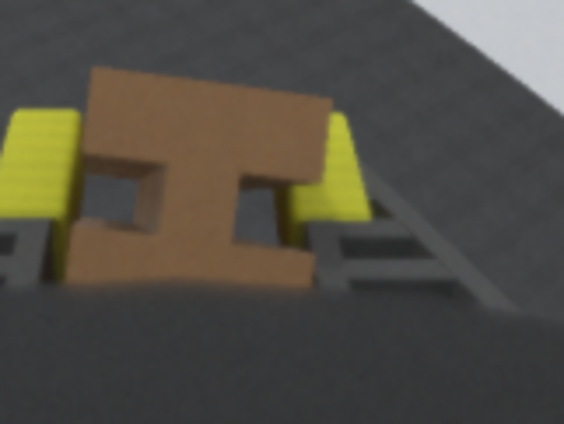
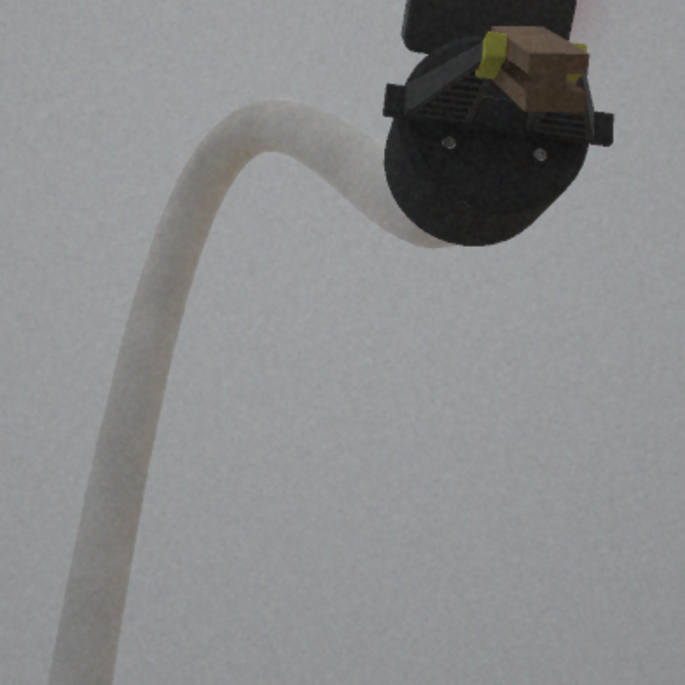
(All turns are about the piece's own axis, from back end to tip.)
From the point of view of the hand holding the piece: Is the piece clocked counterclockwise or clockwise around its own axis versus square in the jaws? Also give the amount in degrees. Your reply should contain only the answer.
clockwise, 6 degrees
